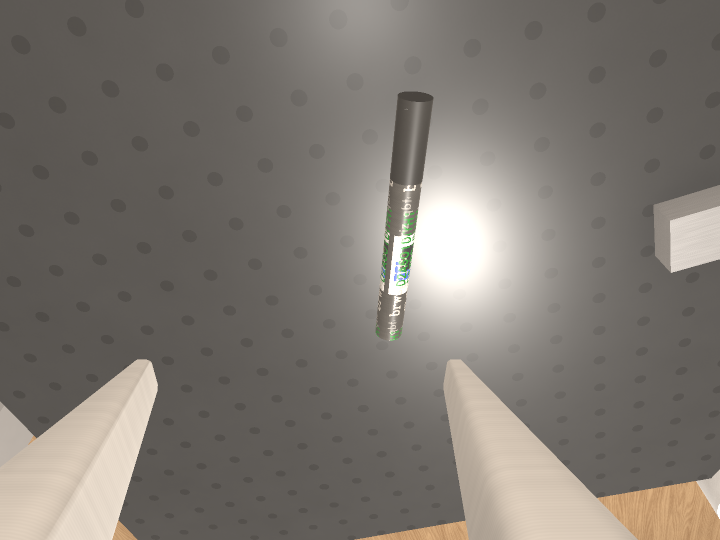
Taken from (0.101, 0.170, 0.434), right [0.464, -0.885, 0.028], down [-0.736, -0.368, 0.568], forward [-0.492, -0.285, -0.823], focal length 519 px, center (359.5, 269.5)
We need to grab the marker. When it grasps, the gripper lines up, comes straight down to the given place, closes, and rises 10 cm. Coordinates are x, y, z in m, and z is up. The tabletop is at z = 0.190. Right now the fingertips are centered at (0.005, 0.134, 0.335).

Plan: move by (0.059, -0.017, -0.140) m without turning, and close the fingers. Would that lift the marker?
No.

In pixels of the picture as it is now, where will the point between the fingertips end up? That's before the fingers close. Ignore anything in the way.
(411, 68)

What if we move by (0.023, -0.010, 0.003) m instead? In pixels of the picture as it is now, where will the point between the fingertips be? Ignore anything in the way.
(376, 337)

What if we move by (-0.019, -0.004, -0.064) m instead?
(301, 287)

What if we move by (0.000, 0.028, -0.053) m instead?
(233, 230)

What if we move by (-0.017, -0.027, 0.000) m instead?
(360, 437)
